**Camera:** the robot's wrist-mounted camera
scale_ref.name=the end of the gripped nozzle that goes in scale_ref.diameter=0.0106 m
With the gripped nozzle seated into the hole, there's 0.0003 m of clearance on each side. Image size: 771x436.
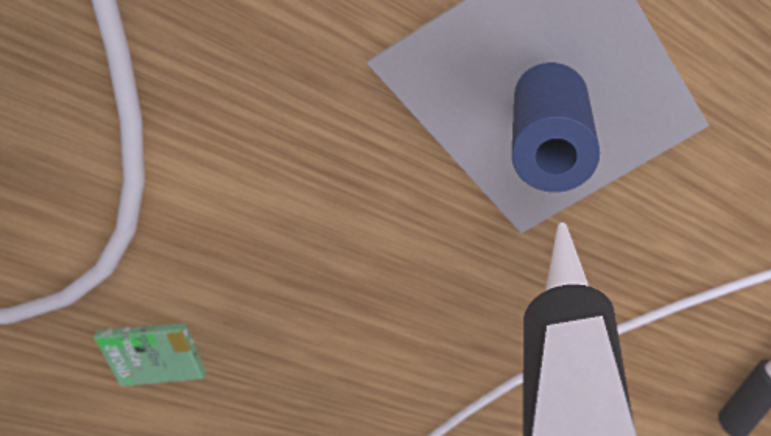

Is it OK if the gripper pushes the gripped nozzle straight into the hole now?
Yes. It's lined up and straight, so push it straight in.
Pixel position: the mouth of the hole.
(556, 156)
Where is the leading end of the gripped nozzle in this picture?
(562, 226)
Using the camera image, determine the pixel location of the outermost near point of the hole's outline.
(554, 138)
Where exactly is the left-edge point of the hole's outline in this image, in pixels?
(535, 158)
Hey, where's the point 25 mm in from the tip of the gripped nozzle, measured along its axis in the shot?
(568, 304)
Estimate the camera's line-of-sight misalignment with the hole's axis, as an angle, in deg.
30°
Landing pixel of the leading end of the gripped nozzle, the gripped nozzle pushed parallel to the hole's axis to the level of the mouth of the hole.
(556, 156)
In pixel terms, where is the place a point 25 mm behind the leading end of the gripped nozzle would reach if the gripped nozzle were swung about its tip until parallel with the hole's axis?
(568, 304)
